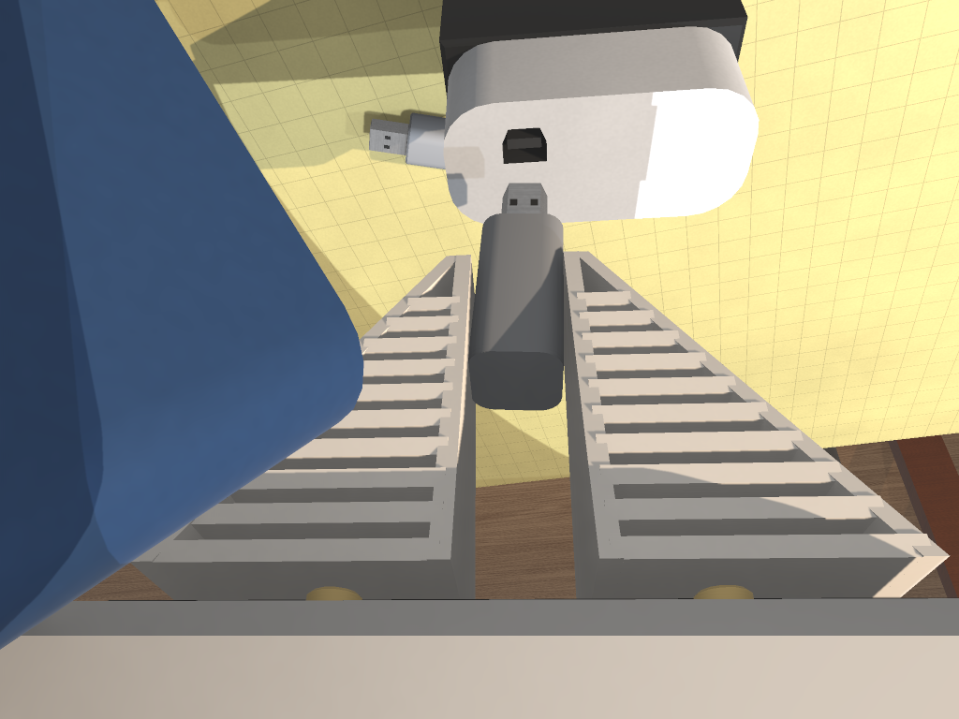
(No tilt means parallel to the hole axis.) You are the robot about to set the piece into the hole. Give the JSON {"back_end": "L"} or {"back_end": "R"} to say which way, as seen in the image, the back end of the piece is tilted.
{"back_end": "L"}

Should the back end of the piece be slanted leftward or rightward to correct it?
It should be slanted rightward.

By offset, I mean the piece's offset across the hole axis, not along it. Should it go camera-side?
Yes.

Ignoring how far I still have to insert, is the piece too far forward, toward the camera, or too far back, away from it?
It's too far back.

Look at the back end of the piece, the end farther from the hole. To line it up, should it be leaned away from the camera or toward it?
Away

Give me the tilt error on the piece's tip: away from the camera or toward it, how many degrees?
Away from the camera, 4°
